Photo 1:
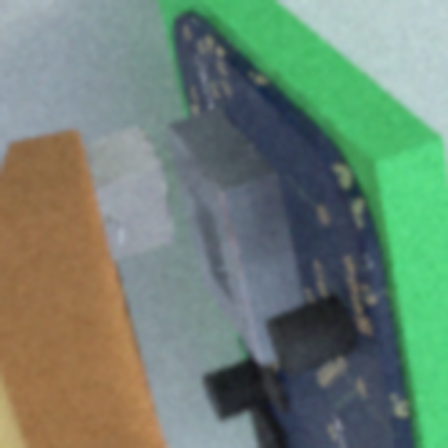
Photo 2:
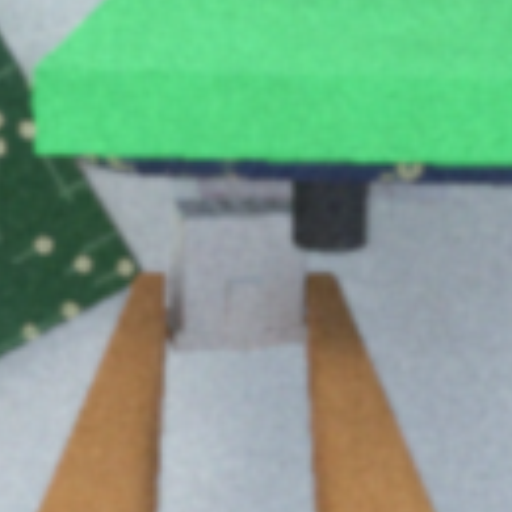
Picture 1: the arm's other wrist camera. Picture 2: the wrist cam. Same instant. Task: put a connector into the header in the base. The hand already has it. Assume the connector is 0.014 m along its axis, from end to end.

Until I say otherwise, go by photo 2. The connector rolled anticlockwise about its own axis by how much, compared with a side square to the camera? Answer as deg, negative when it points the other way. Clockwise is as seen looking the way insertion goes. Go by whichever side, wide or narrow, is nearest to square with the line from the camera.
-14
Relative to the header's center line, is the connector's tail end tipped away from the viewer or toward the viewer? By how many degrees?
1° away
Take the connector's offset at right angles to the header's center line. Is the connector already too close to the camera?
No
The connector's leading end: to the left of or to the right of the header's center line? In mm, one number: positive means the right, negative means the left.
-8.4
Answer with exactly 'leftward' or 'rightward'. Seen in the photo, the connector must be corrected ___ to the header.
rightward
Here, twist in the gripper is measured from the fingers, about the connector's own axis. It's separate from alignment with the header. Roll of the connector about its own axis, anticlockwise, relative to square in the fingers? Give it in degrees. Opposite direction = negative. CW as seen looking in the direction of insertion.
-13
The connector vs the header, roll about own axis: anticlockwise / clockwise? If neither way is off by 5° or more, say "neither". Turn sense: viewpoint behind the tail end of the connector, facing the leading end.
clockwise
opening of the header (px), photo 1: (211, 244)
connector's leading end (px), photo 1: (157, 183)
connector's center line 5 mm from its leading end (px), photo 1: (116, 197)
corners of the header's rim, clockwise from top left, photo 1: (188, 181), (212, 211), (234, 306), (210, 274)
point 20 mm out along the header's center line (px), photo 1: (49, 305)
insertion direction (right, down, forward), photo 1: [0.93, -0.34, 0.13]
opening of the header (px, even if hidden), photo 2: (322, 178)
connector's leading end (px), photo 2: (238, 205)
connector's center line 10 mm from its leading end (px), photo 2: (235, 298)
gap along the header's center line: 3.7 mm
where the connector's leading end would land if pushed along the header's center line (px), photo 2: (238, 169)
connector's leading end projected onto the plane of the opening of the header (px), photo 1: (187, 171)
